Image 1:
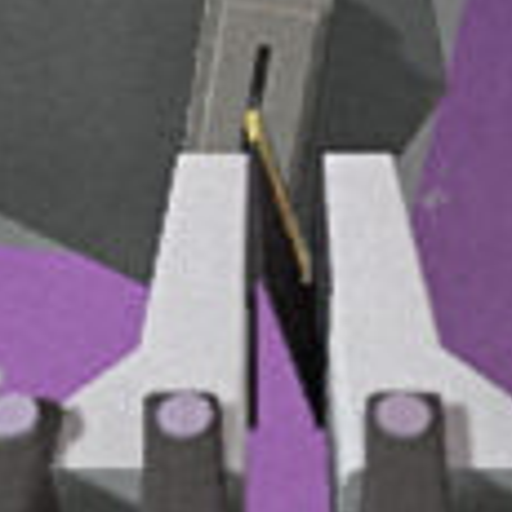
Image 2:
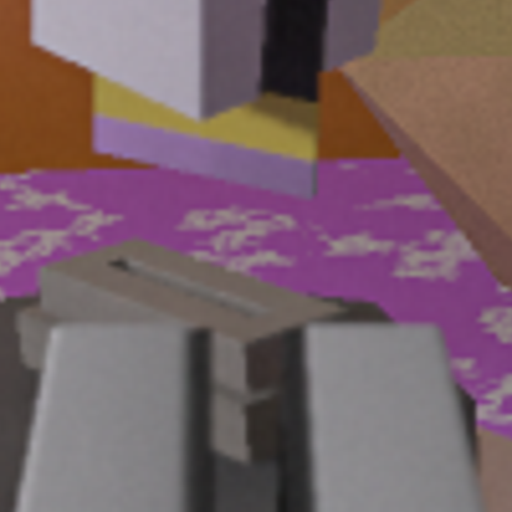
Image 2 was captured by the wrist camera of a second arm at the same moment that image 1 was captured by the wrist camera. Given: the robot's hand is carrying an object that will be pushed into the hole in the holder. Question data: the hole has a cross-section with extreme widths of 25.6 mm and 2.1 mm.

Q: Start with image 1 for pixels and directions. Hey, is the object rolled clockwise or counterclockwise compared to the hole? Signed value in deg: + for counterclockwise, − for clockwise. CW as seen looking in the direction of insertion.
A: +26

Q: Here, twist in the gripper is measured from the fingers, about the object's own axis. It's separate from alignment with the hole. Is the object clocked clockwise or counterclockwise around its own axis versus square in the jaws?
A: Counterclockwise

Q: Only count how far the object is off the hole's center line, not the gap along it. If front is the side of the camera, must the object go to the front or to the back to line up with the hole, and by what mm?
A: To the front, 1 mm.

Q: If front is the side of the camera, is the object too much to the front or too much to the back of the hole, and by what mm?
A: Too much to the back, 1 mm.

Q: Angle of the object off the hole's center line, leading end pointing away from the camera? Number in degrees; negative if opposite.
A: -9

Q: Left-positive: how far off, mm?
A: -3 mm

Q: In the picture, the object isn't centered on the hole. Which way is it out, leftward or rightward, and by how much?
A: Rightward, 3 mm

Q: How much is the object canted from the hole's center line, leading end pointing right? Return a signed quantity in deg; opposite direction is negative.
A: +1
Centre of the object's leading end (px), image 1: [276, 170]
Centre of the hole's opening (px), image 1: [251, 131]
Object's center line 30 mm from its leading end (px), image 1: [288, 323]
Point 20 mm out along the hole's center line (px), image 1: [256, 194]
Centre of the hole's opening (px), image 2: [186, 286]
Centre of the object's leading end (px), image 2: [203, 173]
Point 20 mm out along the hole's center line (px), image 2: [168, 94]
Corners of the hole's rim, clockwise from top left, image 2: [108, 263], [124, 258], [271, 310], [254, 316]
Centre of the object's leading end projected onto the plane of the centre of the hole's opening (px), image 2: [213, 279]
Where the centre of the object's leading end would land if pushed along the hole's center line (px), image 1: [272, 136]

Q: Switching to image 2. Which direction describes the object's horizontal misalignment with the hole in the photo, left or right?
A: Right

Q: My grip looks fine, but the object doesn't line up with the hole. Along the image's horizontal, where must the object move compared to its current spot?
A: To the left of it.
